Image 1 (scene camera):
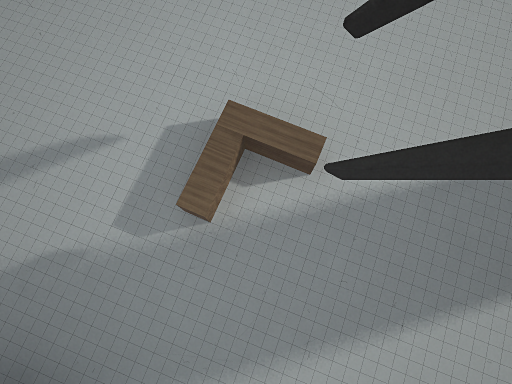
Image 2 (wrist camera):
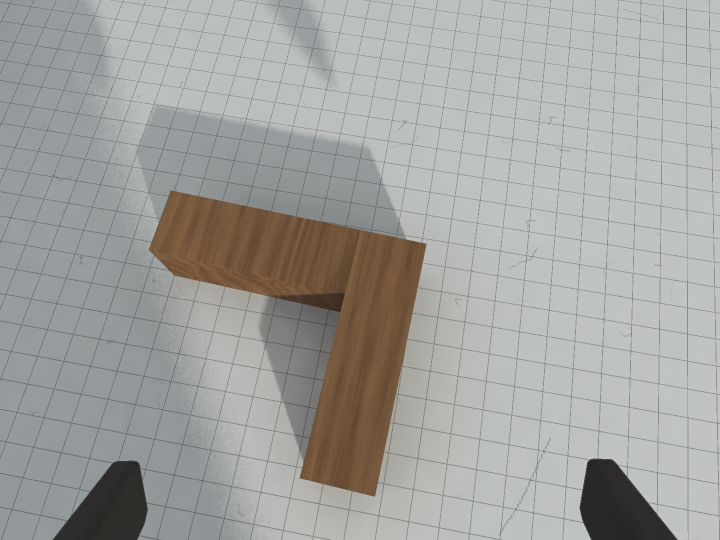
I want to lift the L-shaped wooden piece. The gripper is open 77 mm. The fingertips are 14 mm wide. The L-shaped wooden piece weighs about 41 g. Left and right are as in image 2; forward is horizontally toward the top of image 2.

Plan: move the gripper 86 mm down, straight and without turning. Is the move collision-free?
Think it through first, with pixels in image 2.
Path of the gripper's tip: (363, 486) to (363, 475)
Height above the table: 79 mm to -7 mm
After 76 mm, a finger hits the table at (494, 491).
Answer: No.
